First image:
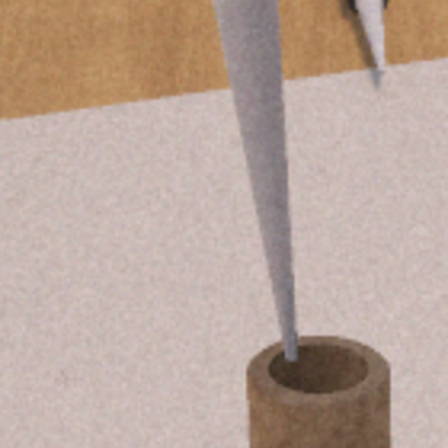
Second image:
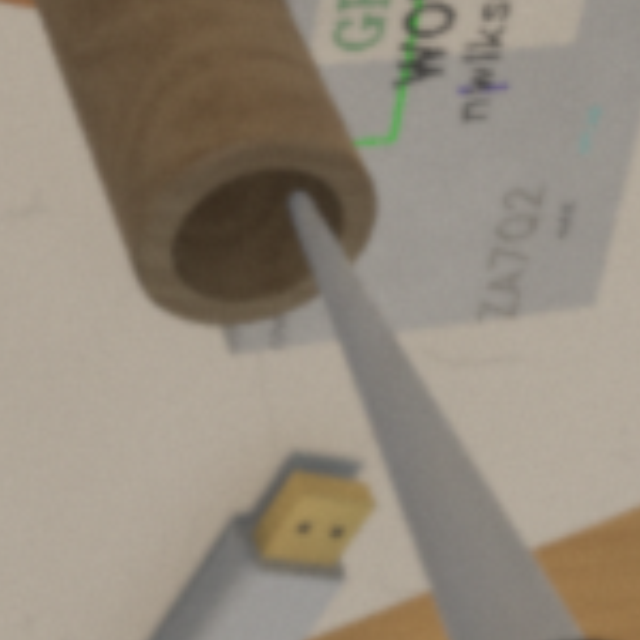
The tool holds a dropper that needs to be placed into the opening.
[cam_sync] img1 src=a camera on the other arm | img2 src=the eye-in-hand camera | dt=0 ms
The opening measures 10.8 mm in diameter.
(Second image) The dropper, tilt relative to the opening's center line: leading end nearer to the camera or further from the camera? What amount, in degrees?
4.9° further

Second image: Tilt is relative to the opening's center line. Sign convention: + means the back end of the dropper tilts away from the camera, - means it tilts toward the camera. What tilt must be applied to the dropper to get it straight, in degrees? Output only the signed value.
+4.9

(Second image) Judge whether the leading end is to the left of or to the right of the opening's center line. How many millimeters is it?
3 mm right

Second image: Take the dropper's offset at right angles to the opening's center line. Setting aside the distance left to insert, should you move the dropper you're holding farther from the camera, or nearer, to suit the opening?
Farther
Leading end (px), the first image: (292, 357)
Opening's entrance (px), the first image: (318, 368)
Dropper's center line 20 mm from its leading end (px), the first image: (270, 190)
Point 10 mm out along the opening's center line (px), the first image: (317, 285)
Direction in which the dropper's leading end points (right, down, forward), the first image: [0.02, 0.80, 0.60]
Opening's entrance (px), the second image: (258, 236)
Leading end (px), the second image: (298, 200)
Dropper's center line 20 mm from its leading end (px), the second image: (399, 407)
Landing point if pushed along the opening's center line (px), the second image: (297, 198)
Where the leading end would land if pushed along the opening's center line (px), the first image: (292, 359)
